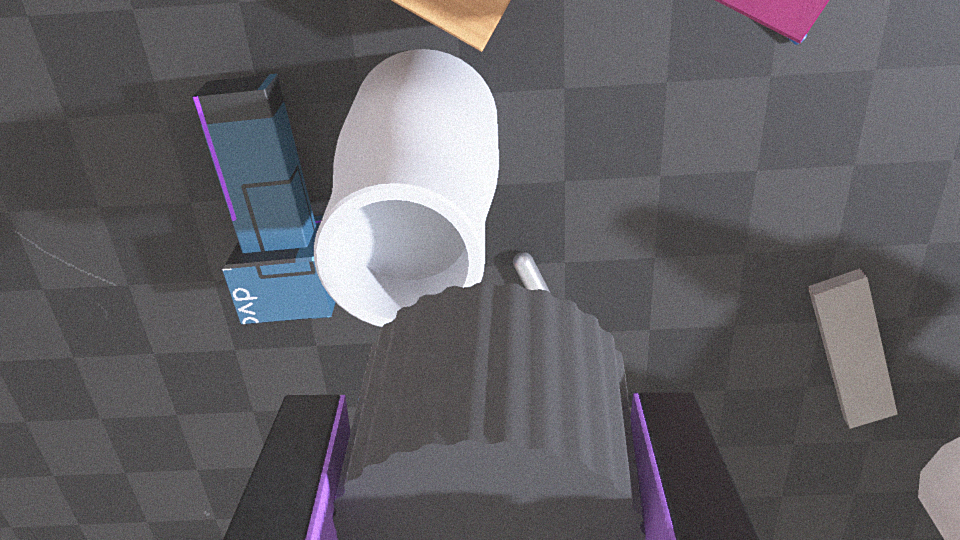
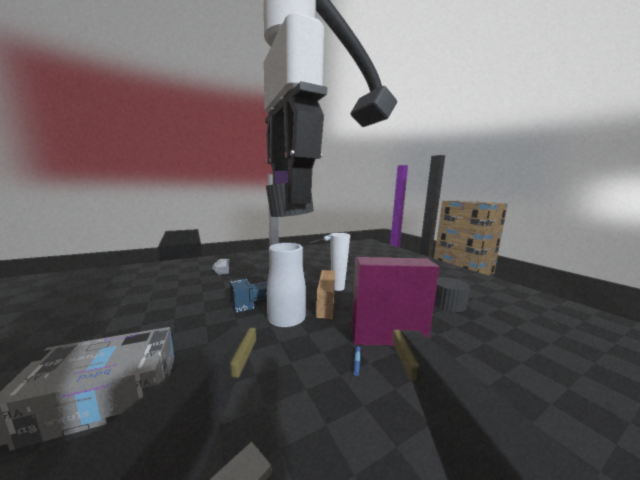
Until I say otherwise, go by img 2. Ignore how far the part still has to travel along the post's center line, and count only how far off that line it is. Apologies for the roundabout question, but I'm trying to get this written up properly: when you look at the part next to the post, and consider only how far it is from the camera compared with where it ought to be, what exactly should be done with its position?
Move it farther from the camera
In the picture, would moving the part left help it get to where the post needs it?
Yes
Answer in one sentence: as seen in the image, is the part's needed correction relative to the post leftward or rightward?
Its needed correction is leftward.
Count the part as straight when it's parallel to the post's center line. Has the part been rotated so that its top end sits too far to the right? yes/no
no
